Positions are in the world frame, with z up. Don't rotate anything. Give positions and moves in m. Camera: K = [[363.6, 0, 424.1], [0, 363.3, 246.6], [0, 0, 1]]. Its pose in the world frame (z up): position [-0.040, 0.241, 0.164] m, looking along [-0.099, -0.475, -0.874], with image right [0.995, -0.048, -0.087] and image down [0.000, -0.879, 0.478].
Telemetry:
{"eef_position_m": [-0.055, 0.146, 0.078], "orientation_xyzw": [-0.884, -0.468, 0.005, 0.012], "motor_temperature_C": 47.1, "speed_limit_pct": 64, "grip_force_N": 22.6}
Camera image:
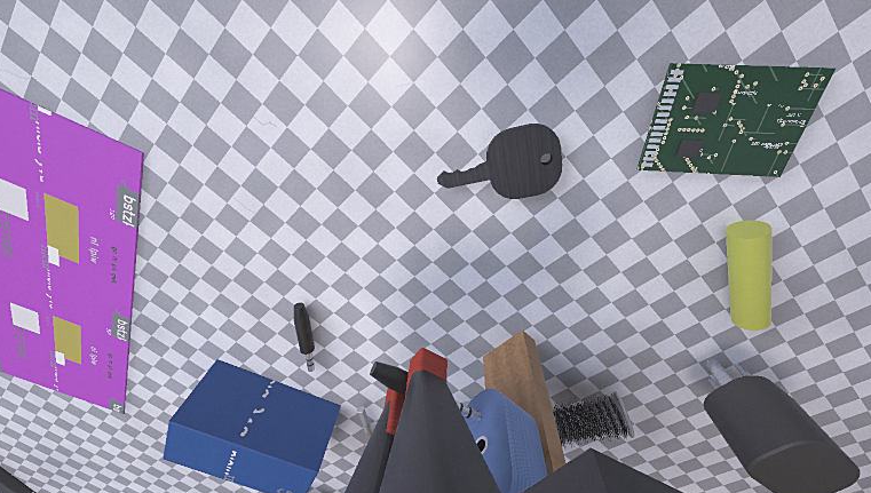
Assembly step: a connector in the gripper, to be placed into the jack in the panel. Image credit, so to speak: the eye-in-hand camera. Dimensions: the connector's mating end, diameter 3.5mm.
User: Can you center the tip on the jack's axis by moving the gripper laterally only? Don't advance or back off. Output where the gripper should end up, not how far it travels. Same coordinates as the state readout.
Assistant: [-0.055, 0.146, 0.088]
